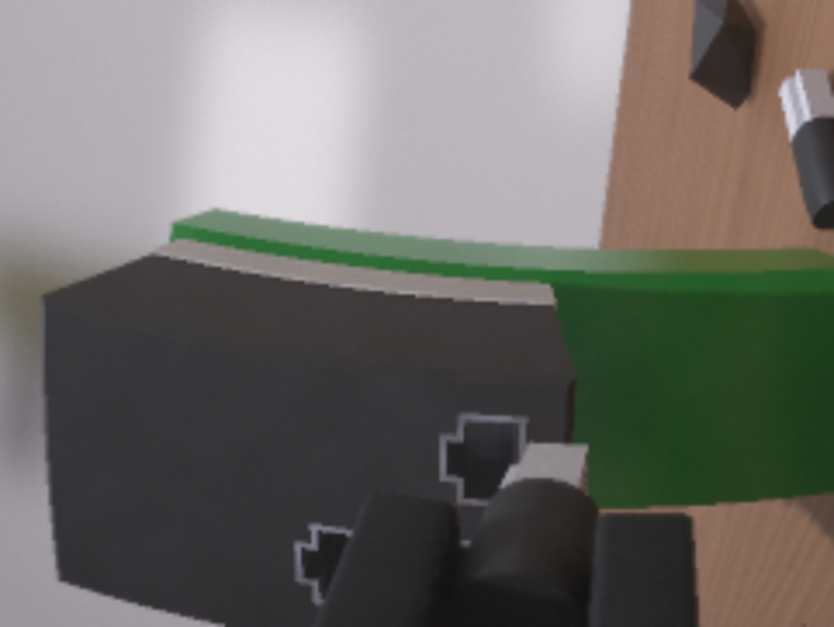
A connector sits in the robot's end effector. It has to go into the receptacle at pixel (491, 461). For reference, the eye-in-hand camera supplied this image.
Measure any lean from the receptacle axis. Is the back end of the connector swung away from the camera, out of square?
No
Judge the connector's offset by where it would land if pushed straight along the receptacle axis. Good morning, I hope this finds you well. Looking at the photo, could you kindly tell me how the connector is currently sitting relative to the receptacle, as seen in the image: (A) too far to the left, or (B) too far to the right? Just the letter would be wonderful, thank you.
B
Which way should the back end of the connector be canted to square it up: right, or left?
It should be canted right.
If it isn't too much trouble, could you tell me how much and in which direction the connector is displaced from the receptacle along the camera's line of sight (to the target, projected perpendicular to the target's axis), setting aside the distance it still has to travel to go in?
1 mm toward the camera
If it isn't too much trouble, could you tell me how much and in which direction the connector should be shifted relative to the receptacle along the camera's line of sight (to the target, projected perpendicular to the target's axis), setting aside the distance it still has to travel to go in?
1 mm away from the camera
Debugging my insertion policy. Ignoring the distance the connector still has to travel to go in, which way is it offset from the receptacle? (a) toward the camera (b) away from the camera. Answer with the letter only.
a
